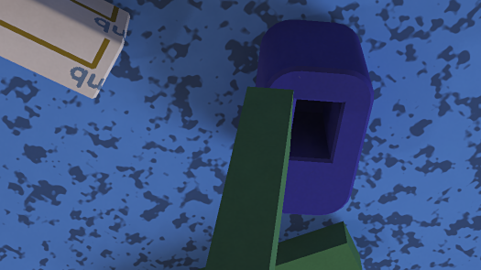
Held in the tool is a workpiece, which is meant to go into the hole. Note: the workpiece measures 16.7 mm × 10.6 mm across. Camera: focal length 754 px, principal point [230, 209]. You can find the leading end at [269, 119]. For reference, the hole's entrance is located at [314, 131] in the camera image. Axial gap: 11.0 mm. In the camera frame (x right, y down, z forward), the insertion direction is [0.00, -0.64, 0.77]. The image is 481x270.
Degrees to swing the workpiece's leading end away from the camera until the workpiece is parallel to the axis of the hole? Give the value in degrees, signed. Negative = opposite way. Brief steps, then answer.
Leading end at [269, 119]
50 mm back along its center line: [243, 263]
If it were straight, that would be at [279, 268]
The difference has a component of 6.8 px nearer to the camera
At about 3.92 px/mm, that's 6.8 / 3.92 = 1.7 mm
Its tail end leans asin(1.7 / 50) = 2° that way, so its leading end points further from the camera
=> -2
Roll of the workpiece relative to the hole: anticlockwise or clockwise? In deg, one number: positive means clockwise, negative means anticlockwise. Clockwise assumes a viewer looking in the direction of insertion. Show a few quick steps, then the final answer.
Across its leading end, its midline runs from [246, 117] to [291, 120]
Matched to the hole, that would run from [246, 116] to [291, 122]
So it's rolled about 5° anticlockwise
=> -5
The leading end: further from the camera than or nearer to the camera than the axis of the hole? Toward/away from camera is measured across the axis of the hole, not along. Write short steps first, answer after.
Leading end at [269, 119], hole at [314, 131]
Gap along the axis ≈ 11.0 mm
Pushed straight in, it lands at [267, 94]
Its miss has a component of 42.4 px nearer to the camera
Scale that way ≈ 3.37 px/mm
Offset = 42.4 / 3.37 = 12.6 mm
=> nearer
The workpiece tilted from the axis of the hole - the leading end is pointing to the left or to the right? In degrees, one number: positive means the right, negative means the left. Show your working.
Leading end at [269, 119]
50 mm back along its center line: [243, 263]
If it were straight, that would be at [279, 268]
The difference has a component of 34.9 px to the left
At about 5.43 px/mm, that's 34.9 / 5.43 = 6.4 mm
Its tail end leans asin(6.4 / 50) = 7° that way, so its leading end points to the right
=> 7
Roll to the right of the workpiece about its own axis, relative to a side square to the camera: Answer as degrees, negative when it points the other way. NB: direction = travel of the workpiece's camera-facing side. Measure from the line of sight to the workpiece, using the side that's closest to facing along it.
-7
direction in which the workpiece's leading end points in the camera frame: [0.13, -0.62, 0.77]
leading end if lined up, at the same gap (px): [317, 156]
